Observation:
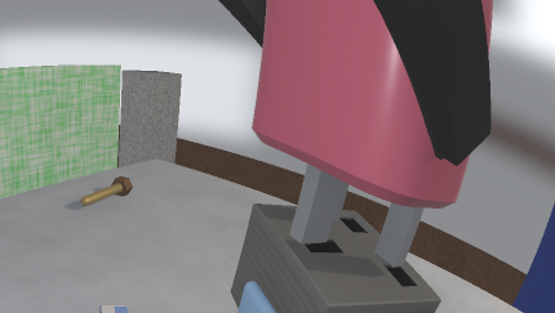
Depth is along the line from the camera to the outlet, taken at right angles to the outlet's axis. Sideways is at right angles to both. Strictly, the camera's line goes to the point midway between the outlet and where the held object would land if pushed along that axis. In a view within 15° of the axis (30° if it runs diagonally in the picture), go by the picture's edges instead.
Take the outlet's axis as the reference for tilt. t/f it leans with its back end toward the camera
false

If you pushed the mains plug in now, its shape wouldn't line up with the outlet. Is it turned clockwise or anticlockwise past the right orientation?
It's turned anticlockwise past it.

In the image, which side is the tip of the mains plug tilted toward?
Right

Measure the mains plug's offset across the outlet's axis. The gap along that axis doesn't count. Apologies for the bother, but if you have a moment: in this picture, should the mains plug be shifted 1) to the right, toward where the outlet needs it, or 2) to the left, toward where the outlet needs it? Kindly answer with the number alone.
1

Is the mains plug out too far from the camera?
No

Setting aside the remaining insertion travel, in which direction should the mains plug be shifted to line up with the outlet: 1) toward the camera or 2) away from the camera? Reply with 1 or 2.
2

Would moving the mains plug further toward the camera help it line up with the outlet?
No
